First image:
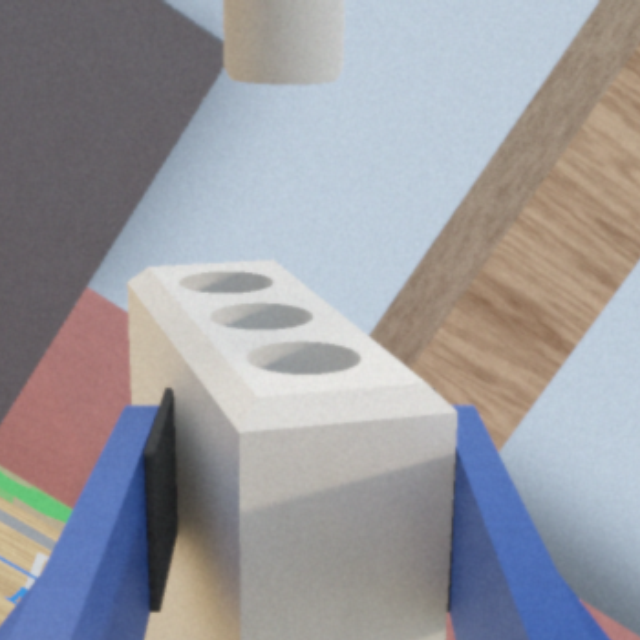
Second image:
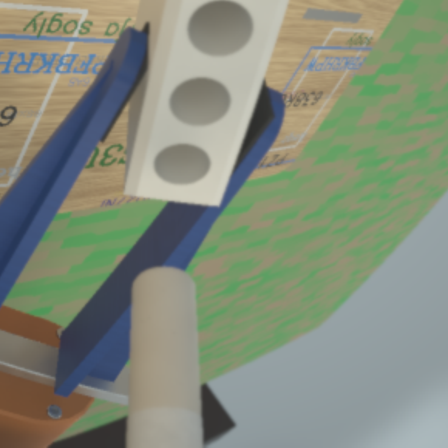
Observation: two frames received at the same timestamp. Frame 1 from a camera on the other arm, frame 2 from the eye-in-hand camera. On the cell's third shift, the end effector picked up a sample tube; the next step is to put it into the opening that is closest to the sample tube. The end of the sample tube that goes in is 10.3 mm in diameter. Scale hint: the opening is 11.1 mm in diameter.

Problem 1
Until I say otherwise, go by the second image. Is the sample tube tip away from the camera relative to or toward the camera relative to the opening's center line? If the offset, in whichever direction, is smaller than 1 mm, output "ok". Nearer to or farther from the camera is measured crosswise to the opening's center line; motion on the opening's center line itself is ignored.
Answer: away

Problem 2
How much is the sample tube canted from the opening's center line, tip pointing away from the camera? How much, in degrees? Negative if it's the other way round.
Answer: -1
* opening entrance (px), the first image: [303, 357]
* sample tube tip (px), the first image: [283, 78]
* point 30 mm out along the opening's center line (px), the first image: [307, 30]
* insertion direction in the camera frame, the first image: [-0.01, 0.94, 0.35]
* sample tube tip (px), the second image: [163, 283]
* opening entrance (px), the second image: [182, 164]
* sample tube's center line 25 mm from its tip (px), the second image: [164, 419]
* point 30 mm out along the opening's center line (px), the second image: [187, 291]
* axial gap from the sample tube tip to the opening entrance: 26.3 mm
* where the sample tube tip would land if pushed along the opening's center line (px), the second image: [162, 175]
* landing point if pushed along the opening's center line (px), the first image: [281, 370]

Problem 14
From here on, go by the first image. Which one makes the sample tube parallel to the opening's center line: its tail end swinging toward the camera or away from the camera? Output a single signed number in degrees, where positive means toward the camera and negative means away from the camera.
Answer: -1

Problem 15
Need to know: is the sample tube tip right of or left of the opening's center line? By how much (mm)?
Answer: left, 2.1 mm
